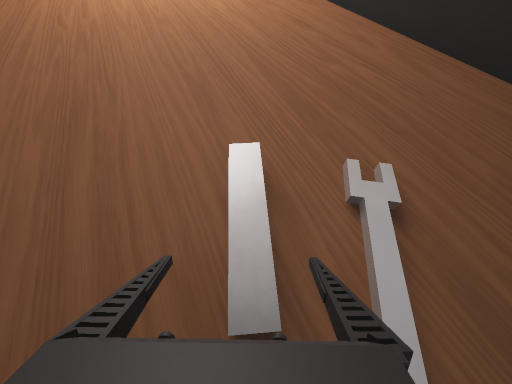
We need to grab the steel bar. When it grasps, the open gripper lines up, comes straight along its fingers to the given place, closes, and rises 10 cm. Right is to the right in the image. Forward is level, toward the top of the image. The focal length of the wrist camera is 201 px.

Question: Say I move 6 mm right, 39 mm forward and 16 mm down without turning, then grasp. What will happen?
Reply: It's held firmly, and lifts cleanly.

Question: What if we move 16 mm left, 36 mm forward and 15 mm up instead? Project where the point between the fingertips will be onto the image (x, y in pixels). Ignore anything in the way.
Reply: [217, 198]

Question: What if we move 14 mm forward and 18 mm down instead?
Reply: [242, 247]

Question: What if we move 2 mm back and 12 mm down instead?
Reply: [241, 267]

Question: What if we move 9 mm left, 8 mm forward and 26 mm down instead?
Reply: [230, 258]

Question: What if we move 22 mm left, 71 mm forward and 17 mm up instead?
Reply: [213, 158]

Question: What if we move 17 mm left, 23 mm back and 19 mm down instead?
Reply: [214, 305]
